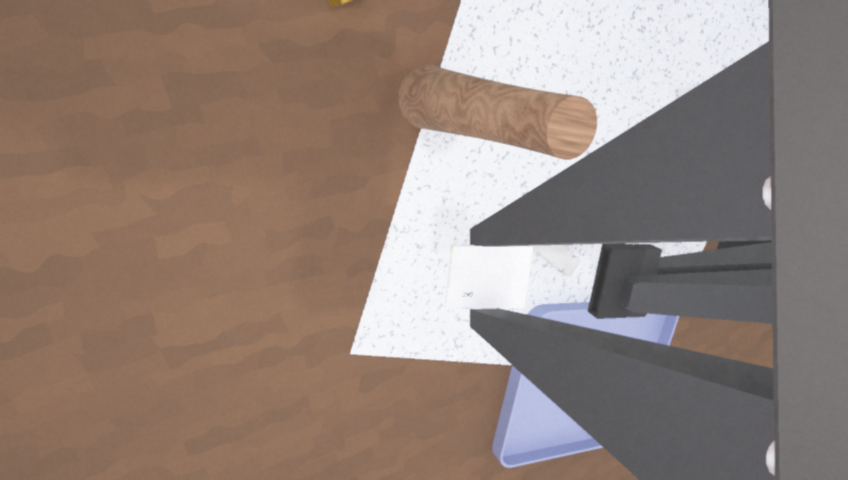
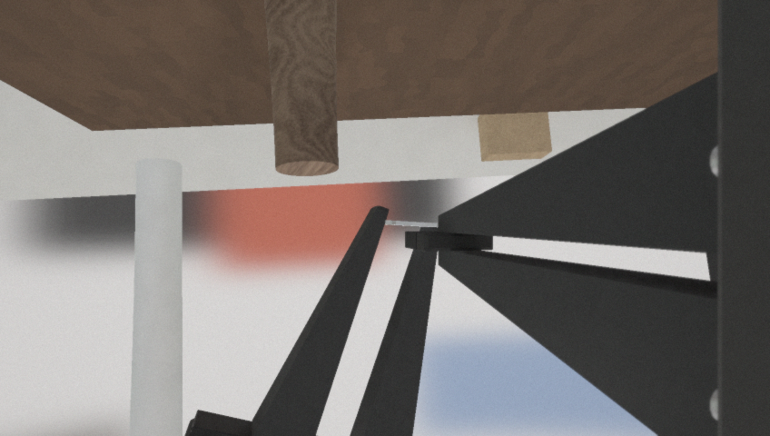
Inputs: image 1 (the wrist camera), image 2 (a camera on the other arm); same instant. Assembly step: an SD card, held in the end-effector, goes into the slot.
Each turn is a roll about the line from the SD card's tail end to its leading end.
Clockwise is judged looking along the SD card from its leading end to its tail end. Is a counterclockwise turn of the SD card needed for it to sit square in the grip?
No

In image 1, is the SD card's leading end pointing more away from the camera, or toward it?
Away
